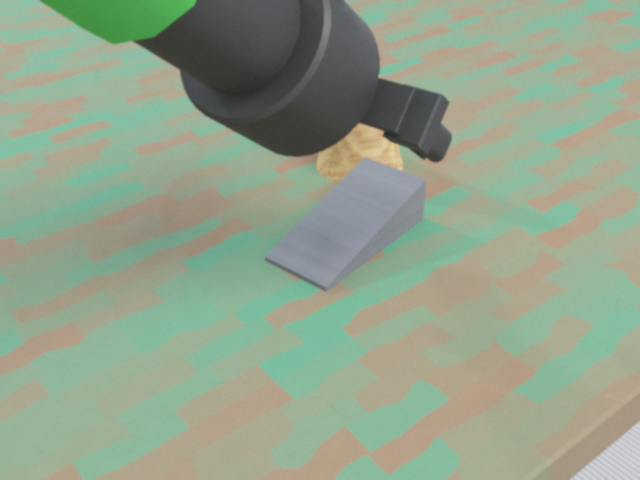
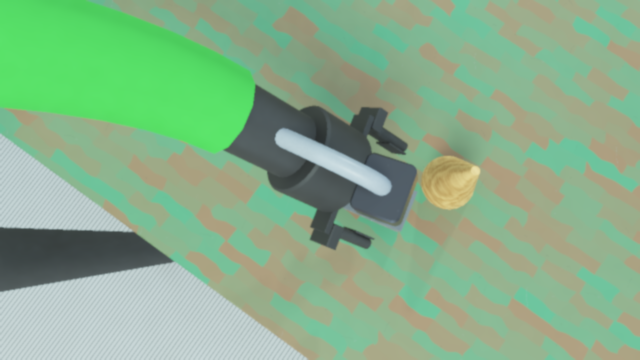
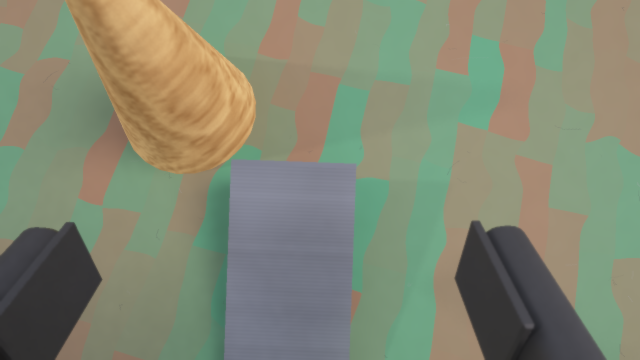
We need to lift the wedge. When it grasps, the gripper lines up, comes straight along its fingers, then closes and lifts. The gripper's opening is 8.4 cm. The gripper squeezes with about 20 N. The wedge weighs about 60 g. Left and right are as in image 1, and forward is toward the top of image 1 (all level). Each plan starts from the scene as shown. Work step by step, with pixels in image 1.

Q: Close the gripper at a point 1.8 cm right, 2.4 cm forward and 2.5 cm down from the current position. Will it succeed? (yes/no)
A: Open fingertips: (334, 124) and (453, 163)
Their height above the table: 4.7 cm
Way in: clear.
Between the pads: nothing. They close 2.5 cm to the side of it.
Answer: no

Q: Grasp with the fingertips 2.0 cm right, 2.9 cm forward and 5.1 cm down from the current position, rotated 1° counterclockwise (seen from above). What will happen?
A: Open fingertips: (335, 158) and (451, 197)
Their height above the table: 2.1 cm
Way in: clear.
The fingers overlap it by 1.6 cm from their tips.
Width at the pads: 4.5 cm
Once gripped, the pads press on it head-on.
Weight: about 60 g
Center of mass: (360, 216)
The pads can hold that.
Answer: It's held firmly, and lifts cleanly.

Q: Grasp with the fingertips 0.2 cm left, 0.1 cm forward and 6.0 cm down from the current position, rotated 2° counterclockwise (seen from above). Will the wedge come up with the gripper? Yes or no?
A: Open fingertips: (301, 192) and (419, 235)
Their height above the table: 1.3 cm
Way in: clear.
The fingers overlap it by 1.4 cm from their tips.
Width at the pads: 4.6 cm
Once gripped, the pads press on it head-on.
Weight: about 60 g
Center of mass: (360, 216)
The pads can hold that.
Answer: Yes

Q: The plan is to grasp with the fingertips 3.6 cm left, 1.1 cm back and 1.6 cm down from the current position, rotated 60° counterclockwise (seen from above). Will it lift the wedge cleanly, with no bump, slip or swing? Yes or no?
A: Open fingertips: (224, 173) and (367, 145)
Their height above the table: 5.6 cm
Way in: clear.
Between the pads: nothing. They close 4.0 cm short of it.
Answer: No

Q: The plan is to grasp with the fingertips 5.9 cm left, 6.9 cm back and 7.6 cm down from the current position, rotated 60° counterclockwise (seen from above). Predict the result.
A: Open fingertips: (176, 330) and (327, 291)
Their height above the table: -0.4 cm
Way in: a finger hits the table at (341, 305).
Answer: A finger hits the table on the way in.
